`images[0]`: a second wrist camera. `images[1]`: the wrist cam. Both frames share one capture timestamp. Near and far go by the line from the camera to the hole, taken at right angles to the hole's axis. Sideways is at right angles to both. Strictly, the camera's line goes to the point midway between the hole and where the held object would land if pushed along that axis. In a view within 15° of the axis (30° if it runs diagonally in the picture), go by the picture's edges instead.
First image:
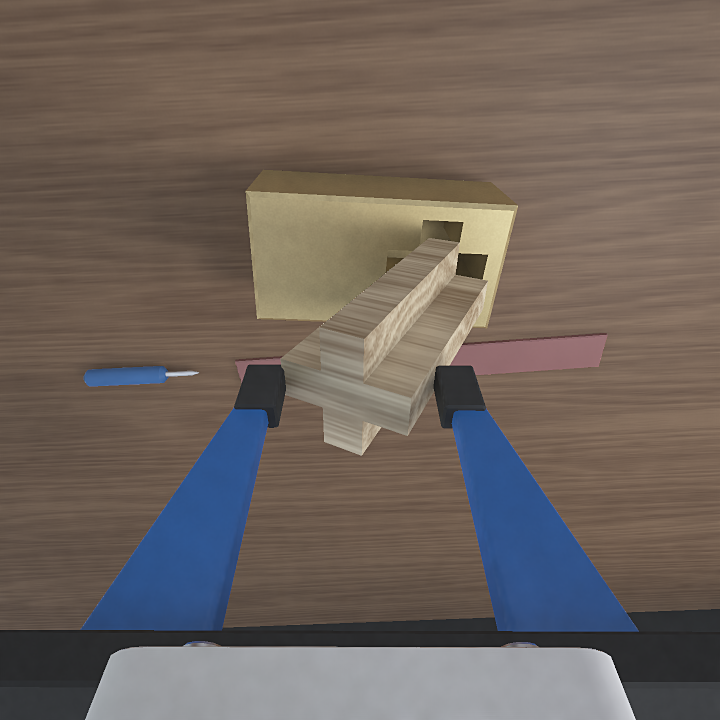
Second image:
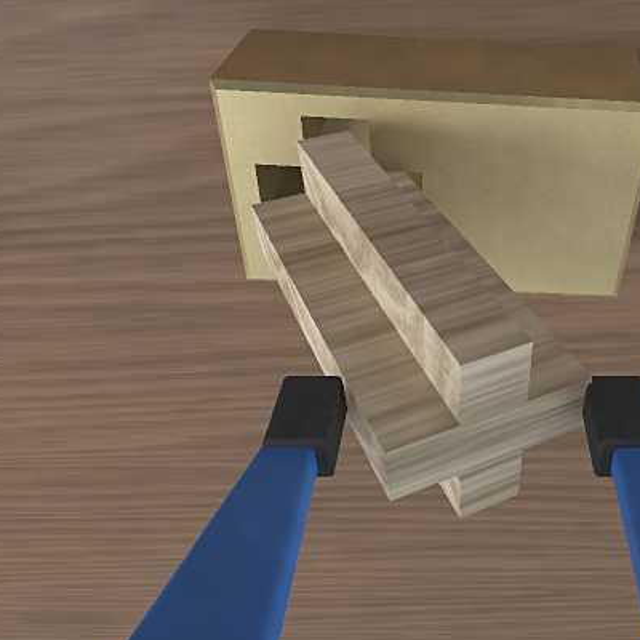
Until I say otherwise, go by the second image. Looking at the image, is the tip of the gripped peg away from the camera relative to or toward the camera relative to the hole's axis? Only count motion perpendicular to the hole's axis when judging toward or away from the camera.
Toward
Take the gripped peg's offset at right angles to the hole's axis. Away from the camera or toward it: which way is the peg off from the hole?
toward
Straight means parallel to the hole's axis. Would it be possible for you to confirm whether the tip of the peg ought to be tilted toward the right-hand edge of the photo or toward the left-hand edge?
It ought to be tilted toward the right-hand edge.
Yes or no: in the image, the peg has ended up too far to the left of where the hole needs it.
Yes
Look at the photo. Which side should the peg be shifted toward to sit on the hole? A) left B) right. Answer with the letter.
B
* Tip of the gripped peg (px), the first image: (438, 286)
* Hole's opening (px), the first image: (435, 270)
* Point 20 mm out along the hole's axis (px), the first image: (444, 294)
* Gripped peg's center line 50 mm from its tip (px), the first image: (381, 351)
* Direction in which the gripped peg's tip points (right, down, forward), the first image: [0.45, -0.48, 0.76]
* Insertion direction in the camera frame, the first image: [-0.02, -0.56, 0.83]
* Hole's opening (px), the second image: (340, 198)
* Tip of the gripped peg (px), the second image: (333, 210)
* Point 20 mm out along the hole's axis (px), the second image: (326, 244)
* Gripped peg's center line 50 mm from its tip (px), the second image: (429, 348)
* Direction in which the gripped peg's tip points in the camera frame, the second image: [-0.45, -0.61, 0.65]
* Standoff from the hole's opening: 9.3 mm
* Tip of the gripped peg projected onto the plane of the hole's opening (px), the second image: (339, 189)
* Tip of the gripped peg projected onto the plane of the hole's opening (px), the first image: (434, 275)
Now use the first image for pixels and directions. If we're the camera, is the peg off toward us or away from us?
away from us
